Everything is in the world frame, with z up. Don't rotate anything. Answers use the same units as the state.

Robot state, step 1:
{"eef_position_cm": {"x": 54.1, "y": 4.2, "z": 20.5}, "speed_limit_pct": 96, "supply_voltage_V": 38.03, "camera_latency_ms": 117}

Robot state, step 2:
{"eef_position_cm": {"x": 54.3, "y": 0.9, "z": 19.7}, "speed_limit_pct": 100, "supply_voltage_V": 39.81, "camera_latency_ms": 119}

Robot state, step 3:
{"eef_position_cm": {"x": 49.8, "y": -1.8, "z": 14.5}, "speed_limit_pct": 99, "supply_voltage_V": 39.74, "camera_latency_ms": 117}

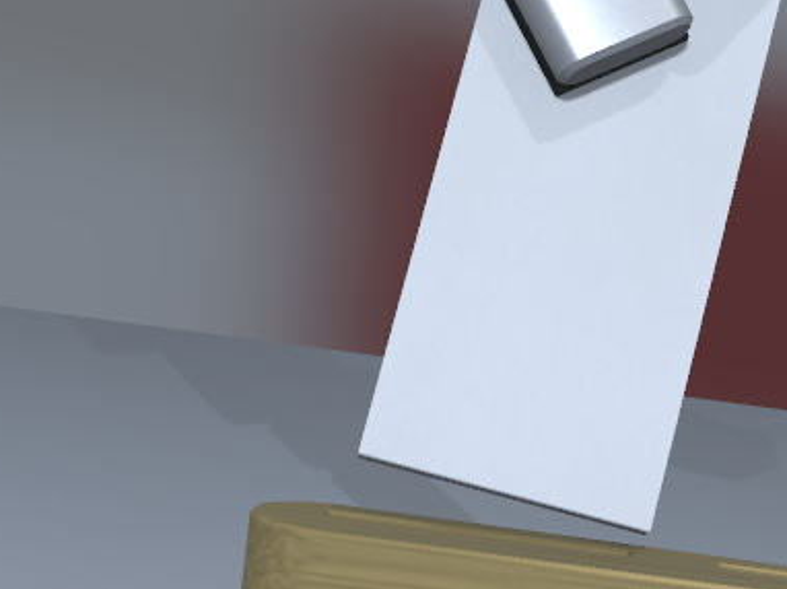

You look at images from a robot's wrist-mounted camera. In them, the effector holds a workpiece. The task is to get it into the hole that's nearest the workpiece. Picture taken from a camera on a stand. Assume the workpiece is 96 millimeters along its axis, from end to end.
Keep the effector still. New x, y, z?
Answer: {"x": 49.8, "y": -1.8, "z": 14.5}
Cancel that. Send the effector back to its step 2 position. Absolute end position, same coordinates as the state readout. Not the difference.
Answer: {"x": 54.3, "y": 0.9, "z": 19.7}
